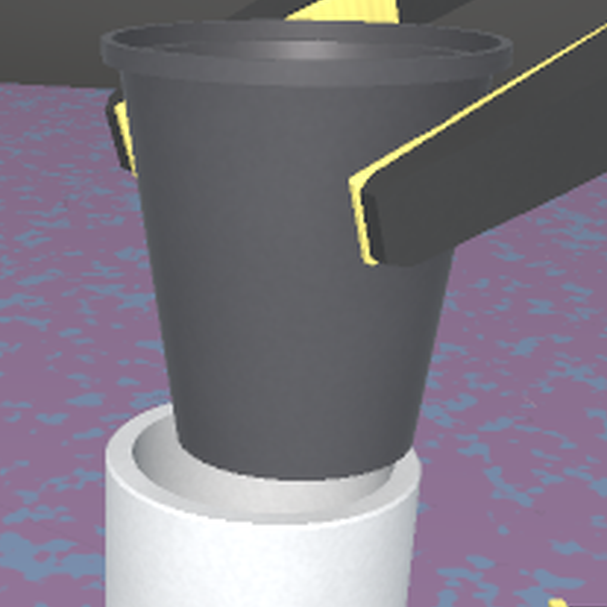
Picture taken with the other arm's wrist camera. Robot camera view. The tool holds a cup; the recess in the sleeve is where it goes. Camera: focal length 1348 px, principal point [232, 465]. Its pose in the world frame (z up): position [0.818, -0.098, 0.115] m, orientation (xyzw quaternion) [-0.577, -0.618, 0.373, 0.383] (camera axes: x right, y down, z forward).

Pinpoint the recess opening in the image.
[263, 453]
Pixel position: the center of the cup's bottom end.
[294, 433]
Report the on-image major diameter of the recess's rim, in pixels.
261 px
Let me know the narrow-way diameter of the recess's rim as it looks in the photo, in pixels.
110 px
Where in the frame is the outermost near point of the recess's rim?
[258, 512]
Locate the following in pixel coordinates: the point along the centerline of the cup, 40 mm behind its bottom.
[305, 48]
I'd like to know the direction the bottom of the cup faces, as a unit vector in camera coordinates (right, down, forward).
[-0.01, 0.92, 0.39]
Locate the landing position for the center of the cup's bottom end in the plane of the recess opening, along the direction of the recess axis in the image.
[292, 470]
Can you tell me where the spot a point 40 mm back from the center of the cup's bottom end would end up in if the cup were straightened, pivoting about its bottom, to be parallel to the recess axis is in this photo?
[320, 51]
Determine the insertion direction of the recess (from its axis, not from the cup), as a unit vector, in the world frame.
[0.00, 0.00, -1.00]
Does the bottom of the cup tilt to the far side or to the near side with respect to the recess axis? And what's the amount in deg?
Near side, 2.2°
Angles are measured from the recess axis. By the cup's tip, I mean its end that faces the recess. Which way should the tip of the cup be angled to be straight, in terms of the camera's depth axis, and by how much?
Away from the camera, 2.2°
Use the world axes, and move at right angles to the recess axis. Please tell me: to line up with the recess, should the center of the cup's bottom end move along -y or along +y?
-y
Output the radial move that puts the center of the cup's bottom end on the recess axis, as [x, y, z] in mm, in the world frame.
[-4.0, -3.3, 0.0]
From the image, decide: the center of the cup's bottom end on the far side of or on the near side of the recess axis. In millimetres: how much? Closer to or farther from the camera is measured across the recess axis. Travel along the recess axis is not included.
Near side, 4.0 mm
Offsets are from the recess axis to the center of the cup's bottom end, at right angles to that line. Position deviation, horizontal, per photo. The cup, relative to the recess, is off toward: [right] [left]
Right
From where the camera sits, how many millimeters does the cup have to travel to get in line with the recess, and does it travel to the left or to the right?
3.3 mm, to the left
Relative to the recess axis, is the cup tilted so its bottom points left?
No
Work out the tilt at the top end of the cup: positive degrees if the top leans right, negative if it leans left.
-2.1°
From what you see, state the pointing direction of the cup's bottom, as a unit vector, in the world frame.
[0.04, 0.04, -1.00]
